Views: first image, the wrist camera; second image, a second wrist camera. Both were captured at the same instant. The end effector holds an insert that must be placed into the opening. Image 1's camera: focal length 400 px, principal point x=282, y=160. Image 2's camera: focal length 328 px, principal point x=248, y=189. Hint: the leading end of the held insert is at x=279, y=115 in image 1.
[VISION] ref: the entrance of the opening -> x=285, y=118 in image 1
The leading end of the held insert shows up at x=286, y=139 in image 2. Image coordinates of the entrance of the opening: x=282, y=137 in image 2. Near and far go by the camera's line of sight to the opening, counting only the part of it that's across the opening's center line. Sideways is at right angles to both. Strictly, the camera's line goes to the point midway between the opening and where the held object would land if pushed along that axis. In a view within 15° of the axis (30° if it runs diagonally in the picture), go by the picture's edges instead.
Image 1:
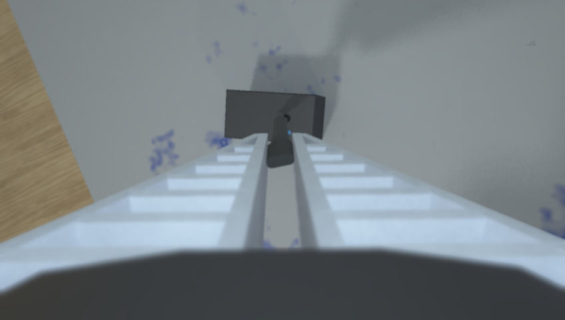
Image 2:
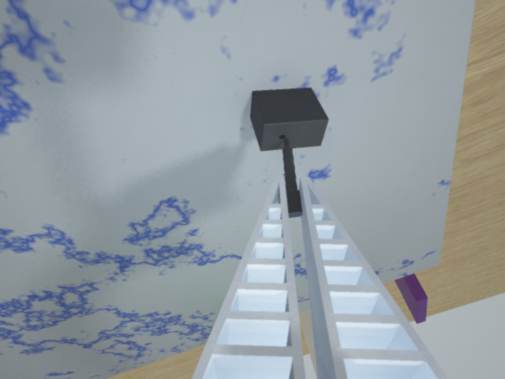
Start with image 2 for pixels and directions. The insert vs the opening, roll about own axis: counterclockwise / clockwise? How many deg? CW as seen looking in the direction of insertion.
Can't tell exactly from this view: somewhere between 2 degrees clockwise and 27 degrees counterclockwise. A closer look or another angle would help.
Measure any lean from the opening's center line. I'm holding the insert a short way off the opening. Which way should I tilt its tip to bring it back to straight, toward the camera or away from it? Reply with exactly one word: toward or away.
toward
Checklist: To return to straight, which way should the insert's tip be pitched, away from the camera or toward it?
The tip should be pitched 14° toward the camera.
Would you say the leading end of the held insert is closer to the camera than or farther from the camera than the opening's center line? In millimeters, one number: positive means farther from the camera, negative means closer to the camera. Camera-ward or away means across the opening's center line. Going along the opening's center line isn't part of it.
2.4
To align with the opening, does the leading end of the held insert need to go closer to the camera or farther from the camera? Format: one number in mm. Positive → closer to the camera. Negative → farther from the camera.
2.4
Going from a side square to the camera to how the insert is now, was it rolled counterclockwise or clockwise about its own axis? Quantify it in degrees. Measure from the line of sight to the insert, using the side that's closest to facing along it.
Hard to tell from this view: probably between 40 degrees clockwise and 15 degrees counterclockwise. A closer look or another angle would help.
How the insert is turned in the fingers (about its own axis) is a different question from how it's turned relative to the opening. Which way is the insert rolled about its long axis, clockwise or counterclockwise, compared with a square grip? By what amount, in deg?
Hard to tell from this view: somewhere between 4 degrees counterclockwise and 34 degrees counterclockwise. A closer look or another angle would help.
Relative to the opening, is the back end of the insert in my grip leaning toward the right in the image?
No
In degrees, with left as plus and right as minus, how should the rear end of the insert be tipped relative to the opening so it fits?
-8°
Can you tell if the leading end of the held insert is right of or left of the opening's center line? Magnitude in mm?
2.2 mm right
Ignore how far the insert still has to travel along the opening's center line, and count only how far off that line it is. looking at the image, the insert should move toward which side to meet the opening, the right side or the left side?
the left side
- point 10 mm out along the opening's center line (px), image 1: x=281, y=118
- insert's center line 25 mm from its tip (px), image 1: x=279, y=126
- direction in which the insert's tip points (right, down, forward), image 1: [-0.01, -0.30, 0.96]
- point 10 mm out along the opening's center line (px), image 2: x=286, y=146
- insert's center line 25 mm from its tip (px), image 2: x=288, y=159
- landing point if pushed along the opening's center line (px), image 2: x=286, y=138
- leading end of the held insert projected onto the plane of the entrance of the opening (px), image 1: x=280, y=115
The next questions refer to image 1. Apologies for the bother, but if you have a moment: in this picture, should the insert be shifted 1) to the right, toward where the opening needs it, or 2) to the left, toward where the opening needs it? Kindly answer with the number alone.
1
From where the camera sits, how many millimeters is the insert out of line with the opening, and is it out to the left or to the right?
2.8 mm, to the left
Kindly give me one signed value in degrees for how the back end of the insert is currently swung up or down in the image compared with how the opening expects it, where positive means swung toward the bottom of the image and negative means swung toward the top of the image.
+10°
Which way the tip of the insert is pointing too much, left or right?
It points too much to the left.
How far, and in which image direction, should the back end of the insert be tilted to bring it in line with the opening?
13° to the left
